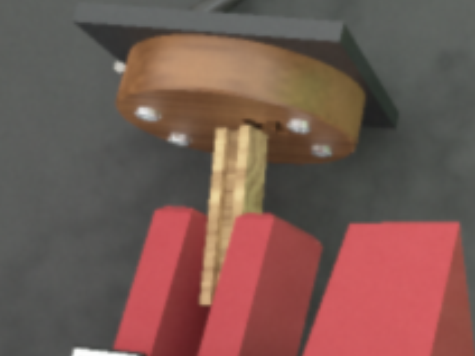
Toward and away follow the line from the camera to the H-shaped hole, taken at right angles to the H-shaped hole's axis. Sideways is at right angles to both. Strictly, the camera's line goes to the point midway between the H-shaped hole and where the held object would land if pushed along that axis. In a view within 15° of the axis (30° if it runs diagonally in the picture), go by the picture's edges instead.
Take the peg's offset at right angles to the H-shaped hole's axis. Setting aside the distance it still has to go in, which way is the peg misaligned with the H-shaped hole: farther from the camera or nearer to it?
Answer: Farther

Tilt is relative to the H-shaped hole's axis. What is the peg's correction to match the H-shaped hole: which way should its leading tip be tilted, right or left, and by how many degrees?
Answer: Right, 8 degrees

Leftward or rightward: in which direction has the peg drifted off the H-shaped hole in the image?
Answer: Leftward
